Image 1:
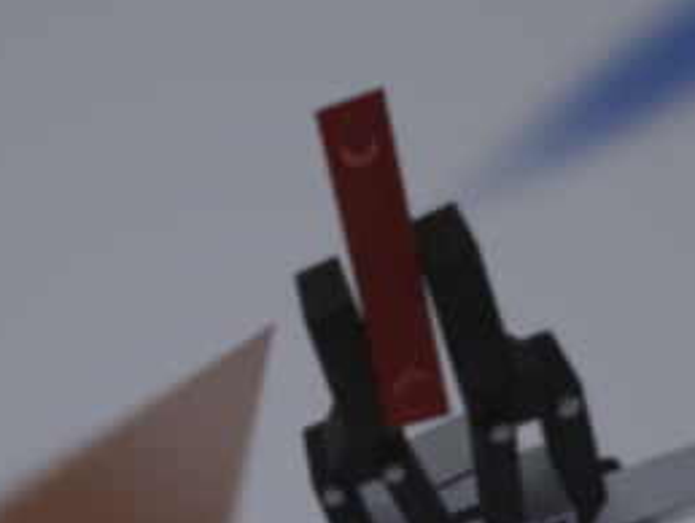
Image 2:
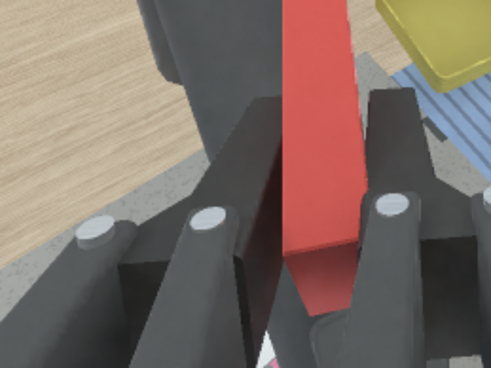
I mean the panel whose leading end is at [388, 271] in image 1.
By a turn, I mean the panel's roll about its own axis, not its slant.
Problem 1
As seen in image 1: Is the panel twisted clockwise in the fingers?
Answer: Yes
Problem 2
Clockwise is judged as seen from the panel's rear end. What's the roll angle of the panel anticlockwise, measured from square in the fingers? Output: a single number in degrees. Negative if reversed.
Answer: 7
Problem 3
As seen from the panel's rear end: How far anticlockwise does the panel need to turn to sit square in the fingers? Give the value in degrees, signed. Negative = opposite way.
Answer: -7
